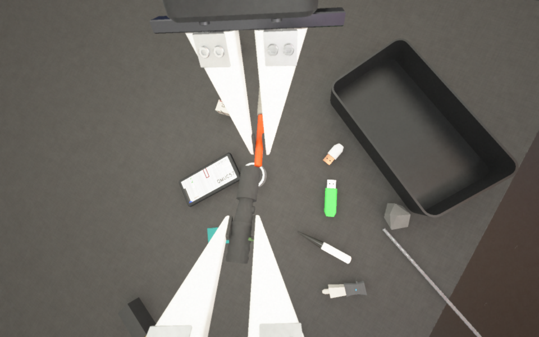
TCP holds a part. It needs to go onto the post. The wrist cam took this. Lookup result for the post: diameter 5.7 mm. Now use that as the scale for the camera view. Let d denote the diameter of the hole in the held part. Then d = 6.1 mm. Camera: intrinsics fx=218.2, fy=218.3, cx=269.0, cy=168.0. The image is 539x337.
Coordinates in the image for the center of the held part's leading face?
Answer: (251, 168)
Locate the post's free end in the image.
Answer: (257, 166)
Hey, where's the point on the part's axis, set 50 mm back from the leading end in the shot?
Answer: (240, 238)
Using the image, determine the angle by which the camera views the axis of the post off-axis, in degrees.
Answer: 75°
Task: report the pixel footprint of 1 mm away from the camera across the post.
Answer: 0.3
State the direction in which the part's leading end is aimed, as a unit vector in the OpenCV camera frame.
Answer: [0.11, -0.92, 0.36]
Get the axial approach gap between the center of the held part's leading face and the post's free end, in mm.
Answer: 2.2 mm
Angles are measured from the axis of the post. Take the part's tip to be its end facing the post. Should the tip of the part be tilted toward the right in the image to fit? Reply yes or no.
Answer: no
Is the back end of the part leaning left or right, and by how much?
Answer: Left, 4°
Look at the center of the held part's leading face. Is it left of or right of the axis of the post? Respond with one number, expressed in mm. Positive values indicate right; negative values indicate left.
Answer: -4.8
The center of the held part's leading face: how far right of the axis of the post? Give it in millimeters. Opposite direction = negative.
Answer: -4.8
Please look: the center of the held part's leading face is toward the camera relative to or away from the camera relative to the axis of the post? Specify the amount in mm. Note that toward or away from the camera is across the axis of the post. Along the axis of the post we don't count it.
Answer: Can't tell exactly from this view: somewhere between 5.0 mm toward and 8.0 mm away. I'd look again from closer, or from another side.
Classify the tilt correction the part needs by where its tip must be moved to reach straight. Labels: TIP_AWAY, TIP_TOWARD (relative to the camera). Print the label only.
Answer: TIP_TOWARD
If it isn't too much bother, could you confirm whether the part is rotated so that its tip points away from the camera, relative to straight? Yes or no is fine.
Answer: Yes
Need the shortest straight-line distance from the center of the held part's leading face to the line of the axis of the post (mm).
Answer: 4.8 mm
